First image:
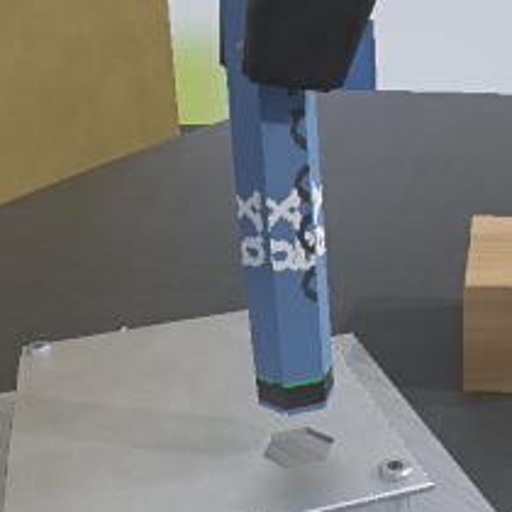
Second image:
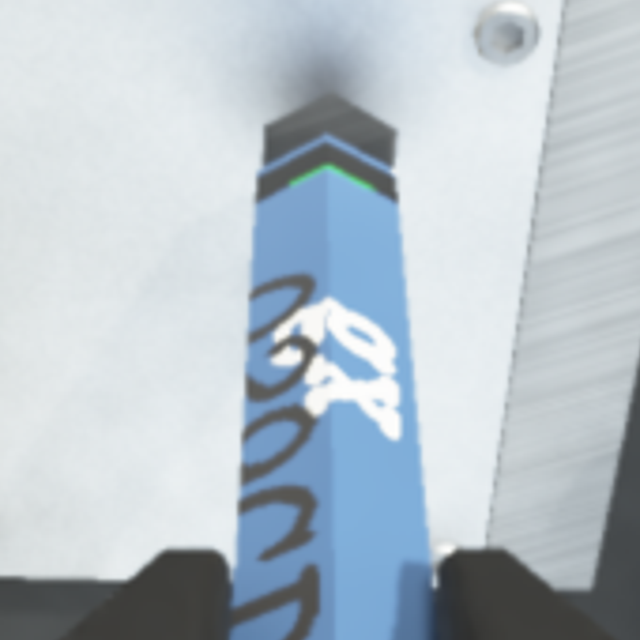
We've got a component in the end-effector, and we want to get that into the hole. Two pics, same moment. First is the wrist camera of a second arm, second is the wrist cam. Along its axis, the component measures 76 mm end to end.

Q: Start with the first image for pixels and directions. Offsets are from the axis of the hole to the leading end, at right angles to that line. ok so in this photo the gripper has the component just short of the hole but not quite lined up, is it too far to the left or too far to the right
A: too far to the right
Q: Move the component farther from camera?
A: No
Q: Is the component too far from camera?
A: Yes
